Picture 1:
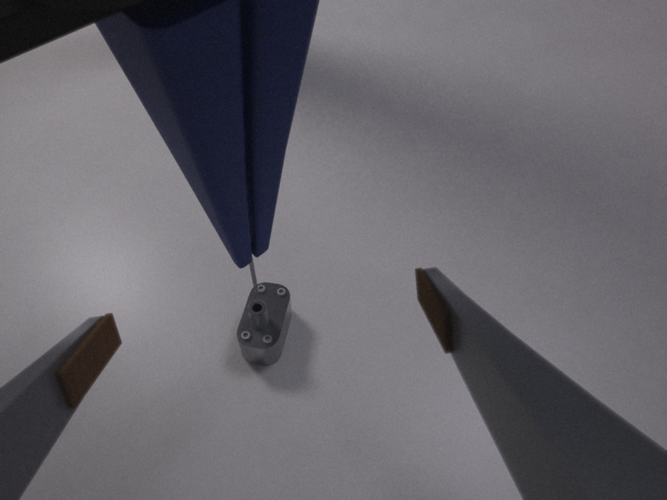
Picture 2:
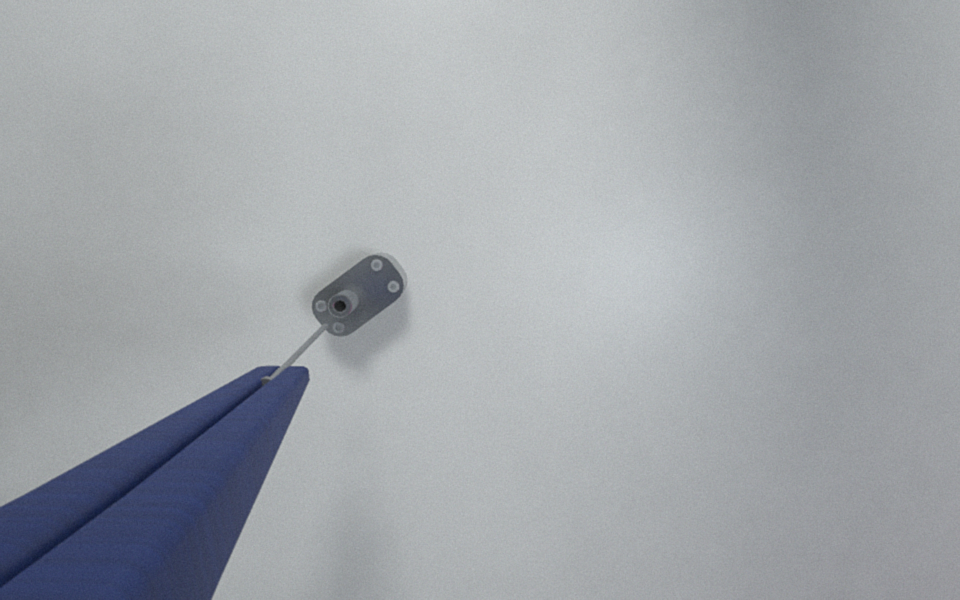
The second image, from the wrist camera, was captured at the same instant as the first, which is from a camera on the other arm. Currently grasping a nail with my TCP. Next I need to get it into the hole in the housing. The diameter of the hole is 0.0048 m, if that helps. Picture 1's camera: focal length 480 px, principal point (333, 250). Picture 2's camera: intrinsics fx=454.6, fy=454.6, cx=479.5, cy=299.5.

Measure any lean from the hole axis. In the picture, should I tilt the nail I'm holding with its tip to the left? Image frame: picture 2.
Yes
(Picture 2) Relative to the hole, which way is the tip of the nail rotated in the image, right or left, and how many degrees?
Right, 5 degrees
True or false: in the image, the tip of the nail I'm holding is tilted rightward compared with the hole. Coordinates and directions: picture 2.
True
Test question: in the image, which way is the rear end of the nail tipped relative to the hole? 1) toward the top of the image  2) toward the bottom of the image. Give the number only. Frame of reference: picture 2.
2
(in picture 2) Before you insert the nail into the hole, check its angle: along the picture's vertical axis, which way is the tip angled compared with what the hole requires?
Up
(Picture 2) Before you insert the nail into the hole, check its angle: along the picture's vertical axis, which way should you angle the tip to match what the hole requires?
Down
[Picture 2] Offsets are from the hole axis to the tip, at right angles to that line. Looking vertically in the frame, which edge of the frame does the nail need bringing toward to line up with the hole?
The top edge
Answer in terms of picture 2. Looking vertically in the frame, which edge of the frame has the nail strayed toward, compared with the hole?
The bottom edge
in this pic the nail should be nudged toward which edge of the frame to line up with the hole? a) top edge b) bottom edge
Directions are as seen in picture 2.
a
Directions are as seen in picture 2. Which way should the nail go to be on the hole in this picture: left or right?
right
